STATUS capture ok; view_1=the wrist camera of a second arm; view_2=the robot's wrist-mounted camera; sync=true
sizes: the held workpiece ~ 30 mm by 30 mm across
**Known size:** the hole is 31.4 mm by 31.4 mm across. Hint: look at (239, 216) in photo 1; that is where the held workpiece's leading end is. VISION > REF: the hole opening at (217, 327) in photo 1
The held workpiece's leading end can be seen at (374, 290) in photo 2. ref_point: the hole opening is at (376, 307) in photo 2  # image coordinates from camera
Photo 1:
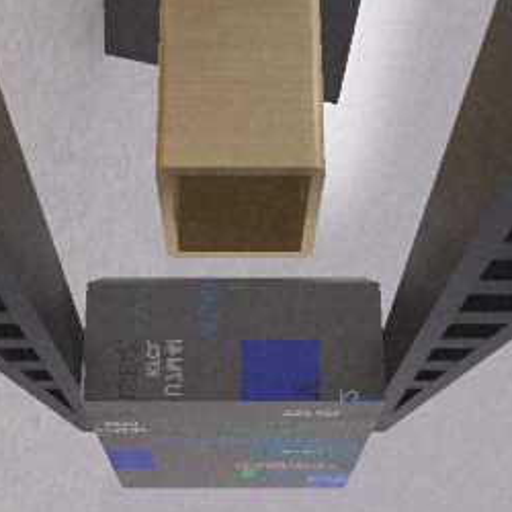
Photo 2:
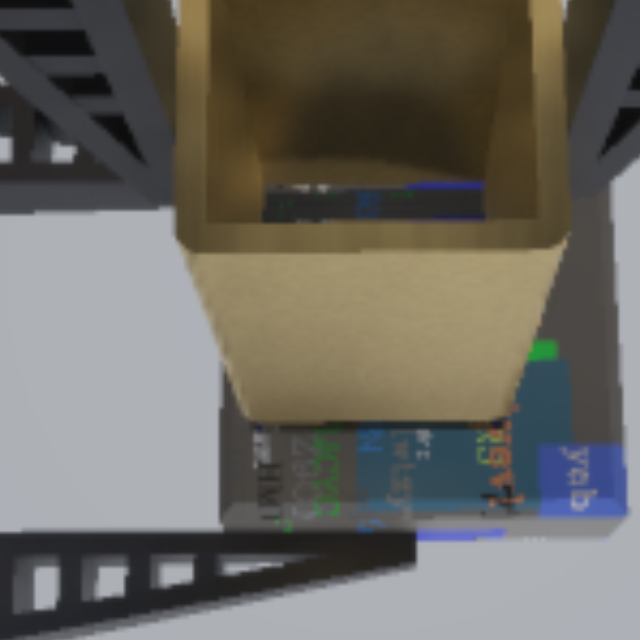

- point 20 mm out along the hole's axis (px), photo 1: (217, 231)
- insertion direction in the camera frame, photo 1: [0.00, 0.96, -0.28]
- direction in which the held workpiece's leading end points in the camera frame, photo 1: [0.00, 0.96, -0.28]
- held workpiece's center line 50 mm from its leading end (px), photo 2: (371, 130)
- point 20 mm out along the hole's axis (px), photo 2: (376, 262)
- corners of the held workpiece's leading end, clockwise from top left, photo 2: (242, 166), (503, 162), (512, 419), (239, 423)
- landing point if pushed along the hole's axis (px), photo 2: (375, 340)
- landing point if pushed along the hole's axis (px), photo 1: (240, 326)

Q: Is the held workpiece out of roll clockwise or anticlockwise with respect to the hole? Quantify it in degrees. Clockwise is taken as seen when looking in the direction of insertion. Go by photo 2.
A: 0.0°

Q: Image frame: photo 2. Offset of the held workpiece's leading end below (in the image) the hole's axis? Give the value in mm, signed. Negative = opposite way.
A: 4.2

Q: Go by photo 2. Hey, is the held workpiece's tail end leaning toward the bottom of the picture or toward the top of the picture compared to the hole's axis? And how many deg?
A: 0.0°

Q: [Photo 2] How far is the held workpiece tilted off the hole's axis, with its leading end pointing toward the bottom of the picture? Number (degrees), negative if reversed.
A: 0.0
